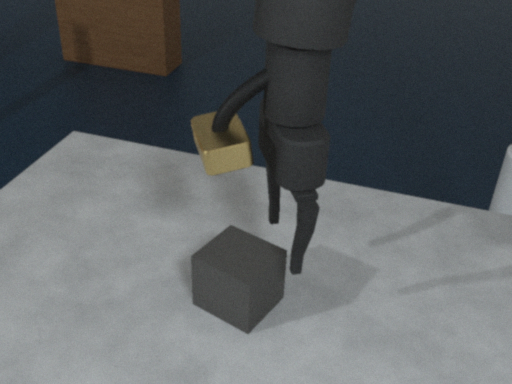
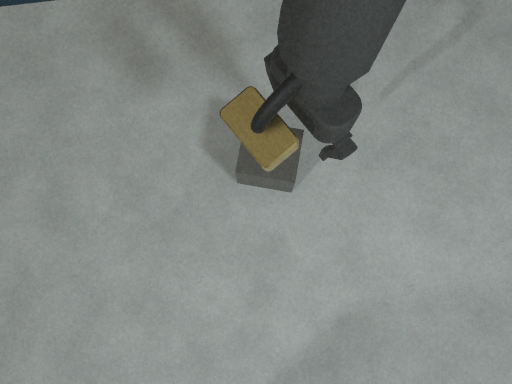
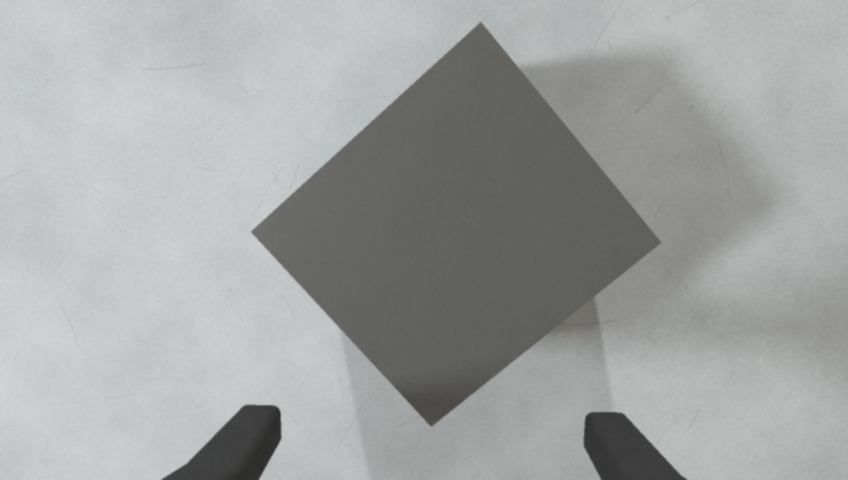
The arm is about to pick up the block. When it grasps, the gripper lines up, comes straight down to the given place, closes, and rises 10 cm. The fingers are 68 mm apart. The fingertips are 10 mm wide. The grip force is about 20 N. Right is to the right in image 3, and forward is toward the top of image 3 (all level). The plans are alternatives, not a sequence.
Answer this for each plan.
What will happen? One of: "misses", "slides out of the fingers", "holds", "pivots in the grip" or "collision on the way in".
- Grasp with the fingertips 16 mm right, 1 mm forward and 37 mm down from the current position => slides out of the fingers
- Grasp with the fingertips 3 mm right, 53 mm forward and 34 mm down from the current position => collision on the way in
